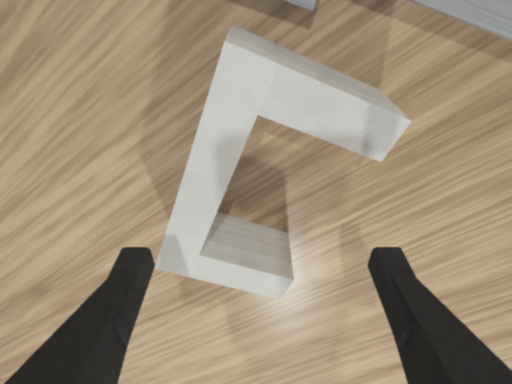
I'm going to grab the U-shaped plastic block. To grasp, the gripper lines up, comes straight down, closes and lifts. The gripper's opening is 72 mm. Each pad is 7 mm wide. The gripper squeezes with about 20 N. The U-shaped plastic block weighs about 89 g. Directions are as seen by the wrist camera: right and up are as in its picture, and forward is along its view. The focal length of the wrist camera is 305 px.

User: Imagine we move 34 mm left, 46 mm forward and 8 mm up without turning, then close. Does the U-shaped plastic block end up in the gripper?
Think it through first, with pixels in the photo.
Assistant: Open fingertips: (115, 220) and (263, 220)
Their height above the table: 12 mm
Way in: clear.
The fingers overlap it by 20 mm from their tips.
Width at the pads: 20 mm
Once gripped, the pads press on it about 20° from head-on.
Weight: about 89 g
Center of mass: (241, 178), 38 mm horizontally from the middle of where it's gripped
The pads can hold that.
Answer: Yes

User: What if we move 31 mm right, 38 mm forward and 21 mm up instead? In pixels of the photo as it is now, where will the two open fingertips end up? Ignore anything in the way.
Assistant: (249, 193) and (407, 192)

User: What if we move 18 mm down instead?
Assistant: (152, 310) and (368, 310)

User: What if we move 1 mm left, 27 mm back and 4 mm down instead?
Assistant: (113, 296) and (405, 296)

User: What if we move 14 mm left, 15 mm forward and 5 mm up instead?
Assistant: (129, 235) and (317, 235)
